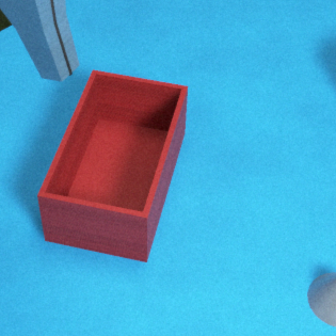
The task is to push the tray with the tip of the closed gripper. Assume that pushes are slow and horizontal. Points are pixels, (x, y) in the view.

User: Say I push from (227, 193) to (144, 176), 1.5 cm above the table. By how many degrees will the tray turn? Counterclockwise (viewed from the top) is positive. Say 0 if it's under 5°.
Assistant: 0
